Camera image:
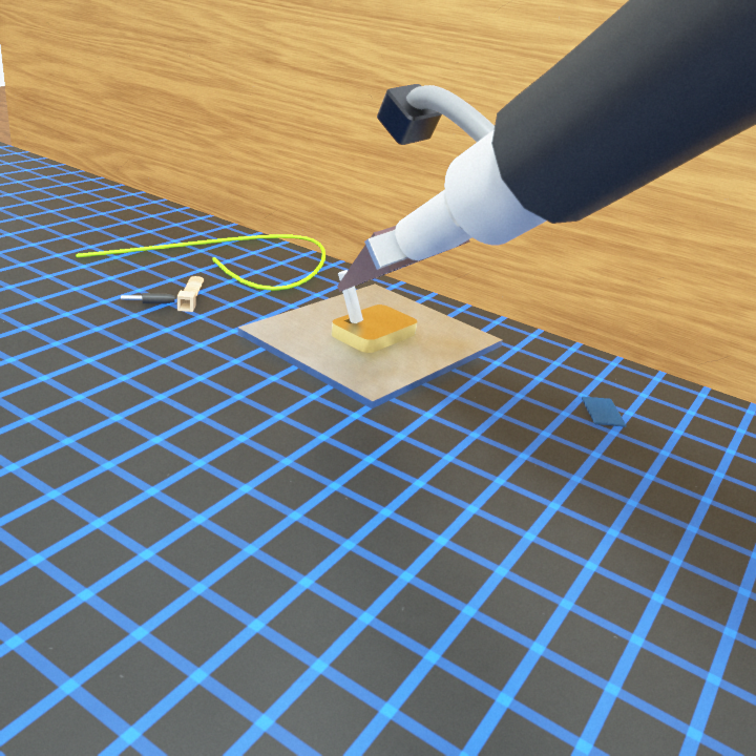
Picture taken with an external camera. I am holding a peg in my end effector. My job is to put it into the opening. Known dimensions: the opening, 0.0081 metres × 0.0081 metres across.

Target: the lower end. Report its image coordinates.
(356, 321)
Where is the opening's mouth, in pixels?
(350, 320)
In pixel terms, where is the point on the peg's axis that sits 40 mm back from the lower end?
(345, 275)
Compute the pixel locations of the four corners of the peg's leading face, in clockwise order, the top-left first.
(350, 322), (358, 319), (363, 320), (355, 323)
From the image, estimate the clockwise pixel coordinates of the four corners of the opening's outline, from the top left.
(343, 320), (350, 318), (357, 321), (350, 323)
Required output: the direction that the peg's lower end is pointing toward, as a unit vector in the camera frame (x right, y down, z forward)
[0.23, 0.91, 0.34]
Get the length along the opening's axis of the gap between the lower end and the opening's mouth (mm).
1.8 mm
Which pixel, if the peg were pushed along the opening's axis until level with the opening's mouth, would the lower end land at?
(356, 323)
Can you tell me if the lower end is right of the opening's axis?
Yes
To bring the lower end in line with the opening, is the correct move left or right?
Left
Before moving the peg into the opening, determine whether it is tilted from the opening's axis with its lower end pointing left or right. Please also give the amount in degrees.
Right, 20°
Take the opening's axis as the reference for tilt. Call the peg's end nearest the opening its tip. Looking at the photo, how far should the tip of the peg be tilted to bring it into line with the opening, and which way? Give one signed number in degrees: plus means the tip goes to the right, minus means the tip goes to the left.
-20°
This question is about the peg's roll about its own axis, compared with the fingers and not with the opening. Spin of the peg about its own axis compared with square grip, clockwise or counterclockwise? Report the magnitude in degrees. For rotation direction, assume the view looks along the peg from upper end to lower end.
Hard to tell from this view: probably between 36° clockwise and 17° counterclockwise. I'd look again from closer, or from another side.
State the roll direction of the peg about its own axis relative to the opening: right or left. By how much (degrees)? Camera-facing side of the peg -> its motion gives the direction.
Can't tell exactly from this view: somewhere between 22° left and 32° right. I'd look again from closer, or from another side.
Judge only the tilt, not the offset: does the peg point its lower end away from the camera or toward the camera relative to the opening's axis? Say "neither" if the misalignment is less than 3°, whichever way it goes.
Toward
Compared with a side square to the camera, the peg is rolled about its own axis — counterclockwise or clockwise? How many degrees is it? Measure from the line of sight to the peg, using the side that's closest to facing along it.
Can't tell exactly from this view: probably between 0° and 54° counterclockwise. I'd look again from closer, or from another side.
